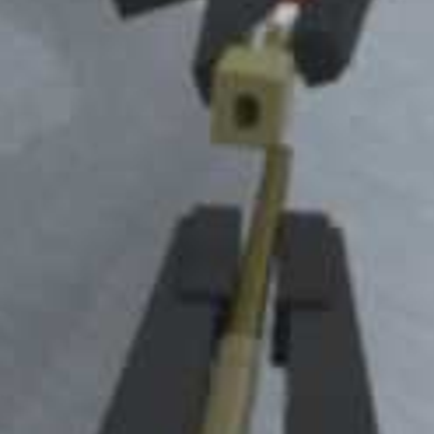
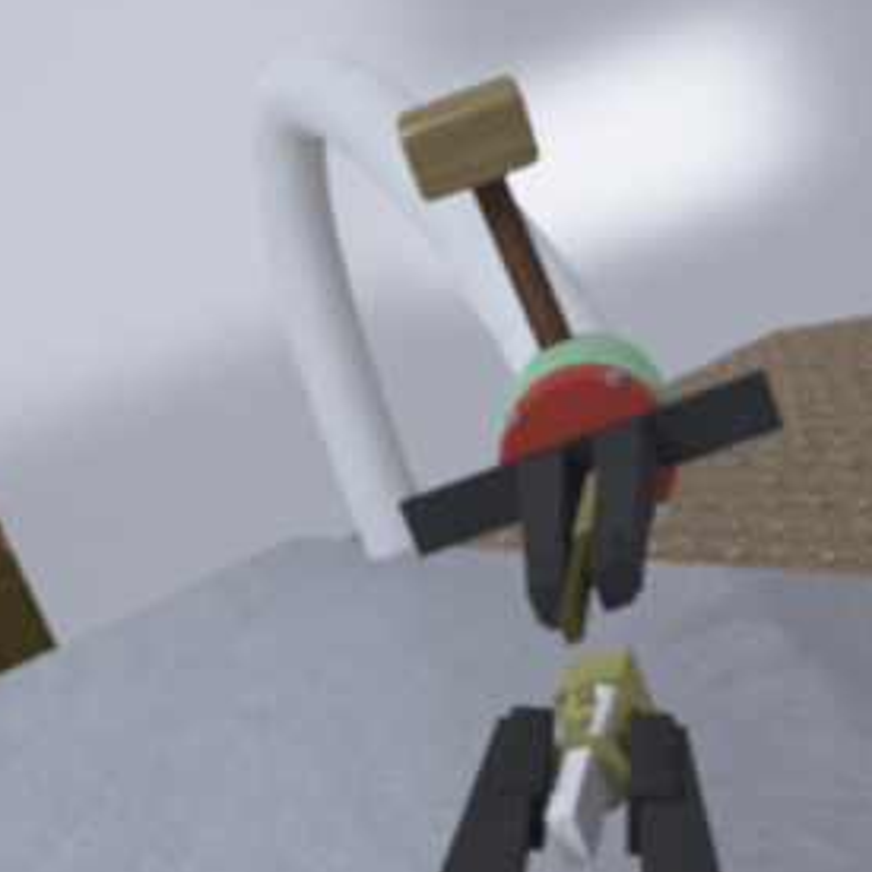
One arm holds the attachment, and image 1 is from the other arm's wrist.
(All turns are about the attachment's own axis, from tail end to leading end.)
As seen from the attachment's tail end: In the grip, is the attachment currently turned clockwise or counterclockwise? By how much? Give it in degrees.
counterclockwise, 22°
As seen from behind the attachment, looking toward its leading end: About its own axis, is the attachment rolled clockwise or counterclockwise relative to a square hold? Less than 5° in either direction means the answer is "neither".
counterclockwise
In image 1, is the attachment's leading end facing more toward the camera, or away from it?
toward
